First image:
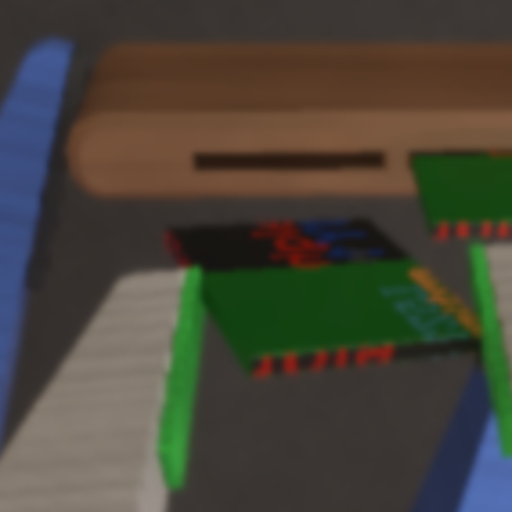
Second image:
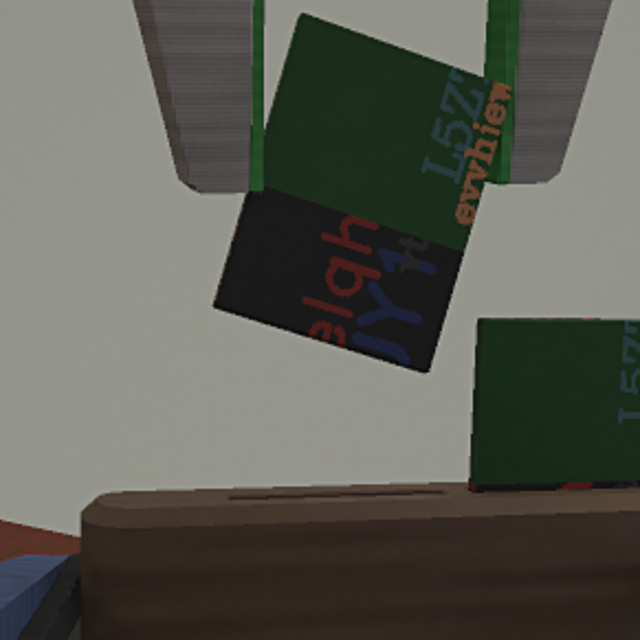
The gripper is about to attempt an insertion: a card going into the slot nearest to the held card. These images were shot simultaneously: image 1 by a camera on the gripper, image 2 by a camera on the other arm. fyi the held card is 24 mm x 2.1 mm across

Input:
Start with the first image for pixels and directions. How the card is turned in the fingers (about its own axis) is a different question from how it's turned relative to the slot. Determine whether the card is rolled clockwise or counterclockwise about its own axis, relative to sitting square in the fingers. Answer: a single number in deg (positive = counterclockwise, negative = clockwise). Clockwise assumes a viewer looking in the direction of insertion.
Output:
-11
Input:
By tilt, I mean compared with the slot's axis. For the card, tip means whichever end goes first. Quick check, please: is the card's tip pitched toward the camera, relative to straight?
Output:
No
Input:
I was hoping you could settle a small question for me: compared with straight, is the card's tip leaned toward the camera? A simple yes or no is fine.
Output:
No
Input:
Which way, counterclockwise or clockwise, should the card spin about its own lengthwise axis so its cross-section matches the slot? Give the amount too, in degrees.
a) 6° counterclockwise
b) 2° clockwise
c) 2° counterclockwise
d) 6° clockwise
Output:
a
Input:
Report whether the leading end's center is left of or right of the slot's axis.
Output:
left
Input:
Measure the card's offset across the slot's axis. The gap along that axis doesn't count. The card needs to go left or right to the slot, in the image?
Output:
Right
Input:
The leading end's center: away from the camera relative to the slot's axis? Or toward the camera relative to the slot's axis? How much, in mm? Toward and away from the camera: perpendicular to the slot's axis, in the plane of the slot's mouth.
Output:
away, 0.7 mm
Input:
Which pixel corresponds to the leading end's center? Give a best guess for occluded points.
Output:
(270, 230)
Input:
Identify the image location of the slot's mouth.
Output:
(290, 162)
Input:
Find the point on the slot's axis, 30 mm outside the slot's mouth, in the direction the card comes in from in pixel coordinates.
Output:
(297, 282)
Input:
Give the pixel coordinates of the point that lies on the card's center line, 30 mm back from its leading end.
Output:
(369, 344)
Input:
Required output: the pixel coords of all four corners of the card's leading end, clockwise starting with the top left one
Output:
(166, 226), (367, 217), (365, 234), (165, 244)
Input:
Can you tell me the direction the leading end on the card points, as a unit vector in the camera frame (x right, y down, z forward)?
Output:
[-0.43, -0.29, 0.85]
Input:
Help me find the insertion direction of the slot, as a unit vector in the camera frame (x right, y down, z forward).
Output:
[-0.14, -0.41, 0.90]
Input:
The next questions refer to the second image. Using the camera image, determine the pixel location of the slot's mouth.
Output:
(338, 493)
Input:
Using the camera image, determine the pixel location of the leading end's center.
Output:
(321, 341)
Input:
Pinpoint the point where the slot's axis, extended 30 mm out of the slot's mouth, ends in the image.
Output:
(347, 215)
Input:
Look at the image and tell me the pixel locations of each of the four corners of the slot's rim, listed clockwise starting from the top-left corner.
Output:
(226, 494), (439, 488), (448, 493), (231, 499)
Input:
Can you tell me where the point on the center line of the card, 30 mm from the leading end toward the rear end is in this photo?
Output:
(401, 70)
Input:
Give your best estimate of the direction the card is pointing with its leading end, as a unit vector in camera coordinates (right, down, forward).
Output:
[-0.28, 0.96, -0.01]
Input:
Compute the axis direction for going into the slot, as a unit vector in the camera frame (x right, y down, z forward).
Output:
[-0.03, 0.98, 0.18]
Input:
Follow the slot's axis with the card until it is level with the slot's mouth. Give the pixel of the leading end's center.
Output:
(316, 496)
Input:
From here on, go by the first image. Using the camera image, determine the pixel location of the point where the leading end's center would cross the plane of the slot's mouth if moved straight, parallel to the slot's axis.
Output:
(269, 168)
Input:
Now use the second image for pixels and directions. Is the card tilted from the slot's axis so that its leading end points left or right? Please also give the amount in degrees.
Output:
left, 15°
